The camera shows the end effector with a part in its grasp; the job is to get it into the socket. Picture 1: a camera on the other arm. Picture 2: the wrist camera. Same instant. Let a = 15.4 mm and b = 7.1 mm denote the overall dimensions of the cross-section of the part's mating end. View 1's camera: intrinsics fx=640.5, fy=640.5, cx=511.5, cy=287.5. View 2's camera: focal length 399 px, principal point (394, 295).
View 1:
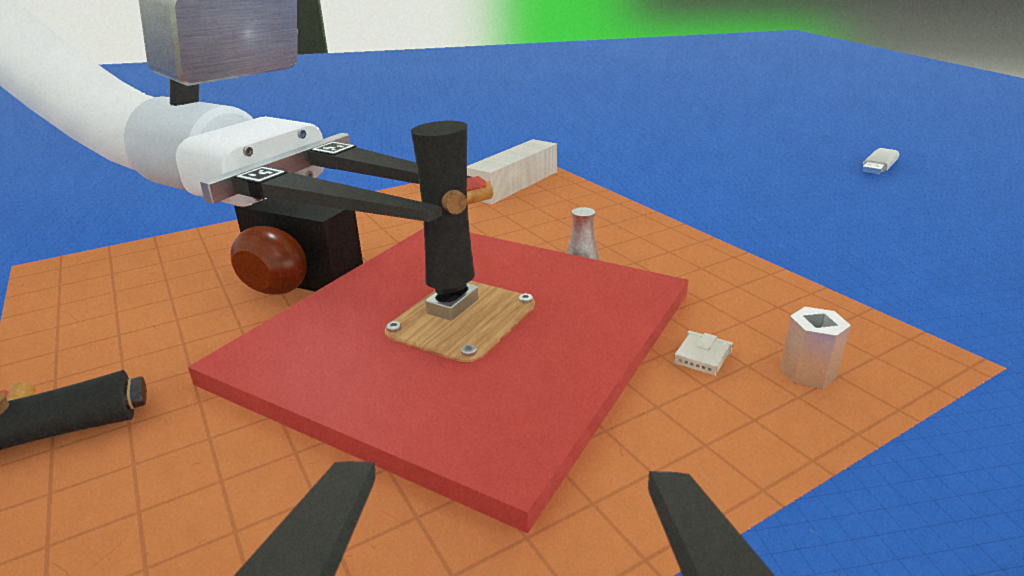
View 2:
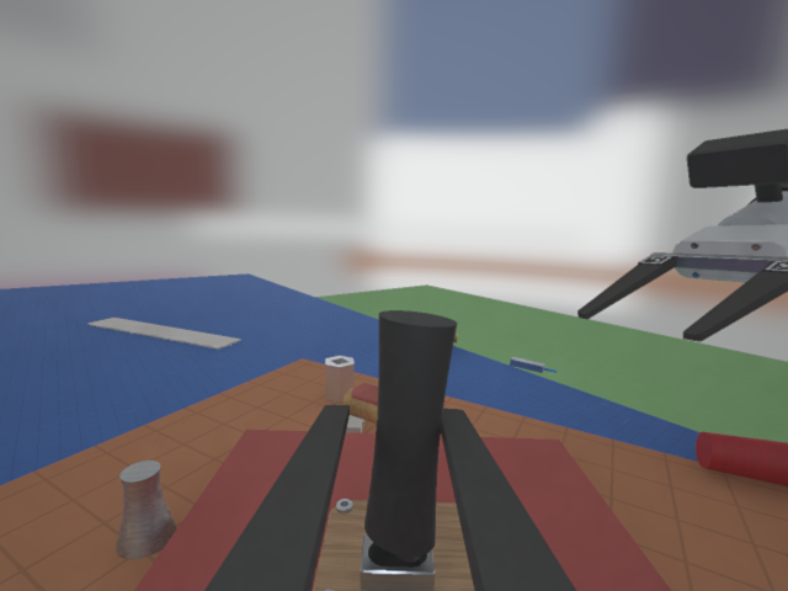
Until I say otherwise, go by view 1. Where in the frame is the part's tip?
(451, 288)
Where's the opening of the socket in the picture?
(452, 292)
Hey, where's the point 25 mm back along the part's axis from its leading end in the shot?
(447, 240)
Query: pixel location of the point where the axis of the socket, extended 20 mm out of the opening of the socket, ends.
(449, 253)
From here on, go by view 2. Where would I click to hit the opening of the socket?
(397, 552)
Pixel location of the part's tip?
(397, 547)
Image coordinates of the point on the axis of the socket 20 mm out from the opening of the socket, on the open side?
(400, 497)
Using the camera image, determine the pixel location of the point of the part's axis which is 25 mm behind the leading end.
(403, 476)
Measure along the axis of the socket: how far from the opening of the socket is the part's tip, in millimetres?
2.1 mm
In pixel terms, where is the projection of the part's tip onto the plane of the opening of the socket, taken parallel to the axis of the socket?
(397, 553)
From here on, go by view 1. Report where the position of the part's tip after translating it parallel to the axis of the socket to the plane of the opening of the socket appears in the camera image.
(451, 292)
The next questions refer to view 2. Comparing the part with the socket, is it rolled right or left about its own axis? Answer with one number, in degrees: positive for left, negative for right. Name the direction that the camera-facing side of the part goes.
28
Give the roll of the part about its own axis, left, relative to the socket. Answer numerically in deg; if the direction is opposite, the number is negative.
28
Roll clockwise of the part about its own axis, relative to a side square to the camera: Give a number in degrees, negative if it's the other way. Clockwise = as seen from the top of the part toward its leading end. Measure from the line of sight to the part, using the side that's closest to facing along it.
24
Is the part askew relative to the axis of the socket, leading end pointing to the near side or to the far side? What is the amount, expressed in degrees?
2° to the near side
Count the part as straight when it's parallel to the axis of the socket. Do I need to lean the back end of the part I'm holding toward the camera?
Yes.
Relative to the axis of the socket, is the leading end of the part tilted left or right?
Left
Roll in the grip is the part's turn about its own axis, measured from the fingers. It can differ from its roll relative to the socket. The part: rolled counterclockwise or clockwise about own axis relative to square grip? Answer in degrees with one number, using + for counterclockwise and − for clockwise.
-28
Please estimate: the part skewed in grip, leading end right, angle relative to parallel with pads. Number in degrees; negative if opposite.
-2
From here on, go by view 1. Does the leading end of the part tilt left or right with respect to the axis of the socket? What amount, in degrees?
0°
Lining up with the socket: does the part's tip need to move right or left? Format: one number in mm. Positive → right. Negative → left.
0.3
